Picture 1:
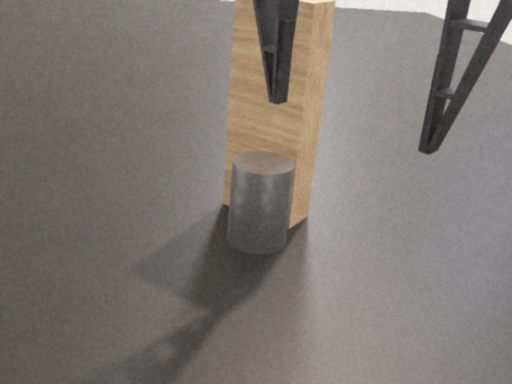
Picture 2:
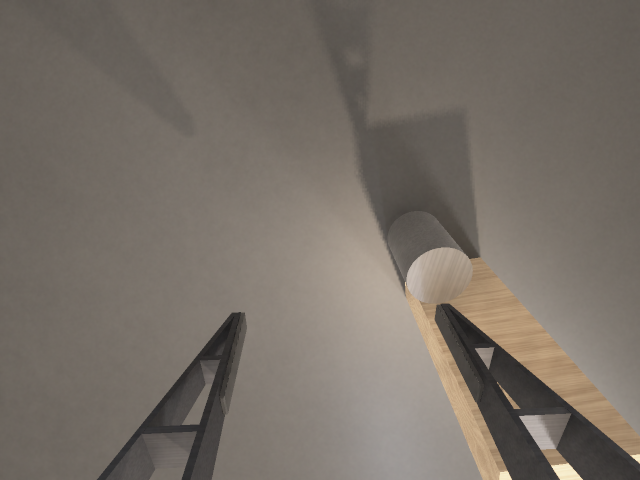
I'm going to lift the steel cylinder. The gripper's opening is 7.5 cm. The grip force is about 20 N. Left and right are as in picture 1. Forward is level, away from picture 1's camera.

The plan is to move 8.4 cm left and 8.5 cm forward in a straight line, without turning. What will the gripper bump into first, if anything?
Nothing
